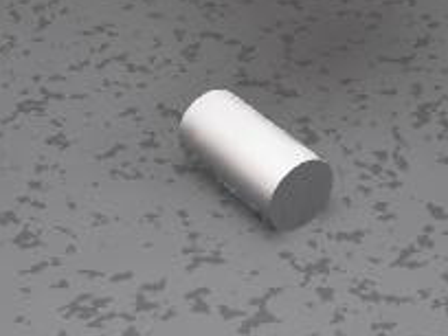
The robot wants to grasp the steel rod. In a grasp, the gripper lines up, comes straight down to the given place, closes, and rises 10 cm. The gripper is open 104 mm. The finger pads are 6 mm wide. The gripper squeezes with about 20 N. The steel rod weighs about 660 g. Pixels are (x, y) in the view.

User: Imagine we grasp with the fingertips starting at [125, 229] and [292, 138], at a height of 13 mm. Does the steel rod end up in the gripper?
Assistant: Yes.
